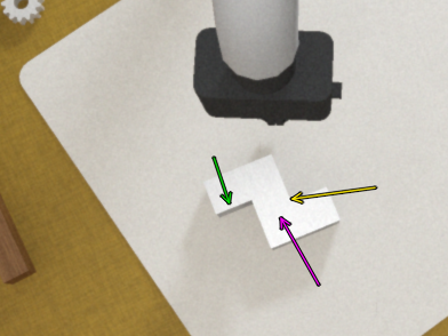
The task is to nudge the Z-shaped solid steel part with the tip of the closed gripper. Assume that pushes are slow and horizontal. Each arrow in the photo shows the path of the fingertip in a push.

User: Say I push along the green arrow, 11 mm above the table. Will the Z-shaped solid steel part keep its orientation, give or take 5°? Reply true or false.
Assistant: false
